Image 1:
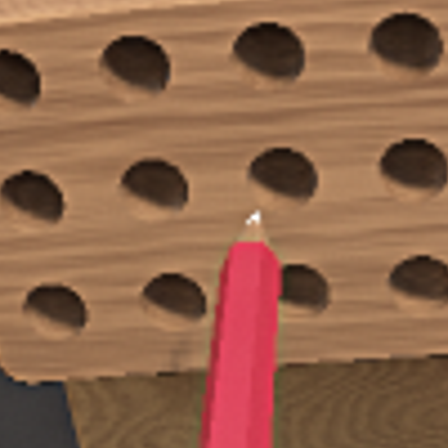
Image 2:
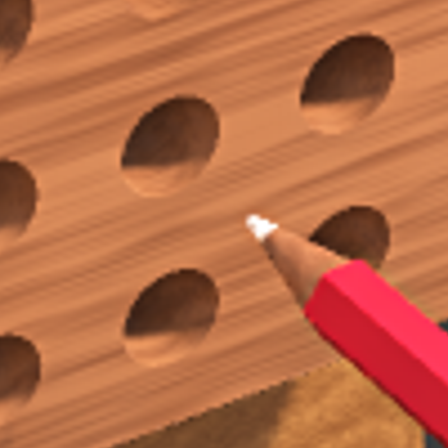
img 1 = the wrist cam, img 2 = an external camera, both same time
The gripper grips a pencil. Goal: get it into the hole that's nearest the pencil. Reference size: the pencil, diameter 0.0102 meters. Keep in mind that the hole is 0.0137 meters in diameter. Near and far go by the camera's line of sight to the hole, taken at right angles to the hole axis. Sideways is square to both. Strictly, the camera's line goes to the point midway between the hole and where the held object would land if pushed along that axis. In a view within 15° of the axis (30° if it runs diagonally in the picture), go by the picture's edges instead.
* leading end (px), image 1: [255, 216]
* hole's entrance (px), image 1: [282, 180]
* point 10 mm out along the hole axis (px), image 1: [277, 202]
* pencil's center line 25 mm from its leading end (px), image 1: [248, 290]
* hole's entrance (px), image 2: [170, 146]
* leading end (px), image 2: [251, 220]
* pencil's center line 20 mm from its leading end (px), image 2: [355, 311]
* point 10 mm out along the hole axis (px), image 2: [215, 187]
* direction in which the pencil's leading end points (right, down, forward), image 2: [-0.54, -0.50, 0.68]
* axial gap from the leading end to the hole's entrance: 21.5 mm
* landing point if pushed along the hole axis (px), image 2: [152, 131]
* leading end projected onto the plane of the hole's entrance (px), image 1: [267, 166]

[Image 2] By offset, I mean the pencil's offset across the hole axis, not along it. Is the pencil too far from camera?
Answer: No

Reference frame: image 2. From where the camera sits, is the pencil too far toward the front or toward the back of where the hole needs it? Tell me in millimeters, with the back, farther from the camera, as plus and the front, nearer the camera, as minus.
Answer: -4.0 mm

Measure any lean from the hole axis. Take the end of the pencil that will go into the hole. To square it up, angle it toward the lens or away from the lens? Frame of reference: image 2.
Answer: Away from the lens

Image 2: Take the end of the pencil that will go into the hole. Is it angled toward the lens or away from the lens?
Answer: Toward the lens
